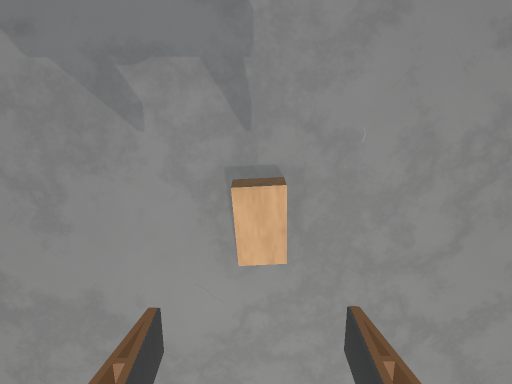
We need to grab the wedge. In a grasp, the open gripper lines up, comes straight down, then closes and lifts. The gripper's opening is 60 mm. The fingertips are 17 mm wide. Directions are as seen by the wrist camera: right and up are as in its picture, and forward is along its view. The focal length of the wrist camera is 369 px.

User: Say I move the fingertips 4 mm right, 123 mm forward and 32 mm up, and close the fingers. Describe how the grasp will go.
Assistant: It's held firmly, and lifts cleanly.
